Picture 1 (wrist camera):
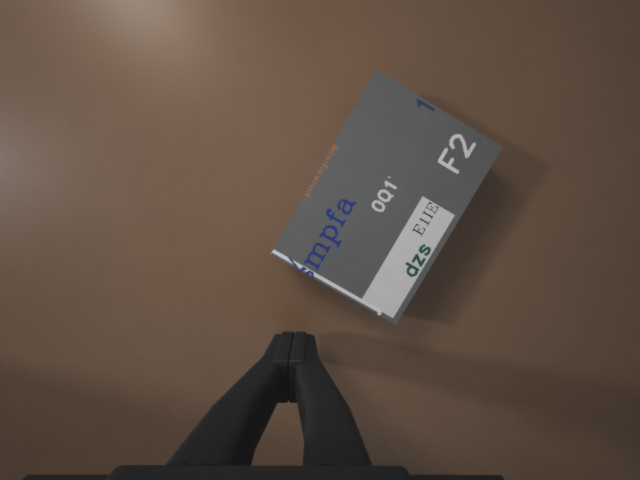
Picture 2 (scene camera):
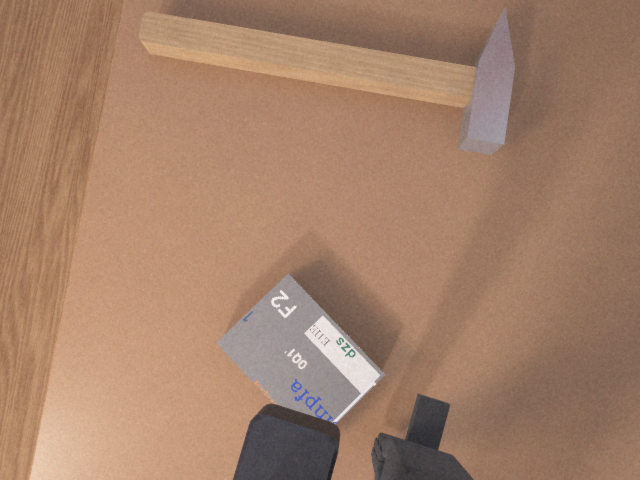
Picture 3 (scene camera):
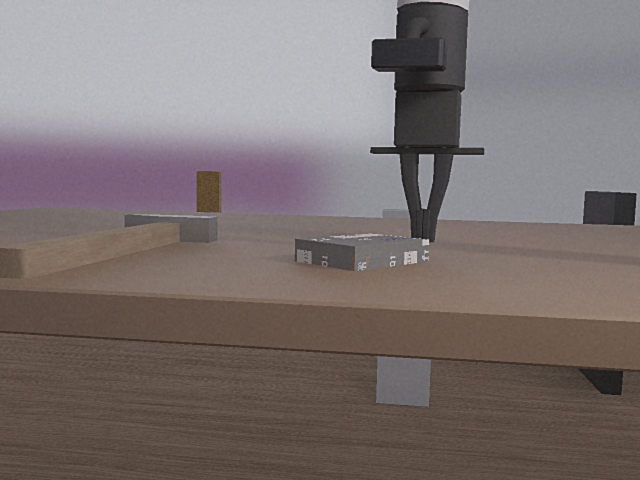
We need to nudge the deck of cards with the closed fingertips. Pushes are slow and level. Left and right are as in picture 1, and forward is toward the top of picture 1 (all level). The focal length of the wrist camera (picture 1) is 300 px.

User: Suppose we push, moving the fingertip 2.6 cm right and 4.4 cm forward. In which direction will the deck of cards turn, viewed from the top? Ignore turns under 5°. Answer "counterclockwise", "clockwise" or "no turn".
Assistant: no turn

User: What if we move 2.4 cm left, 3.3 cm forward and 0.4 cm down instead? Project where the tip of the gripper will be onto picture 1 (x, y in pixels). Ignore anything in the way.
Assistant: [246, 283]

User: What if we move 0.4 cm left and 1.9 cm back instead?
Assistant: [285, 385]

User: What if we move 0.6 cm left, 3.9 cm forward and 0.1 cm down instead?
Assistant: [281, 272]

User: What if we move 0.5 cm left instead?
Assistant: [283, 348]

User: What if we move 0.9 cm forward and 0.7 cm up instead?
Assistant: [292, 336]
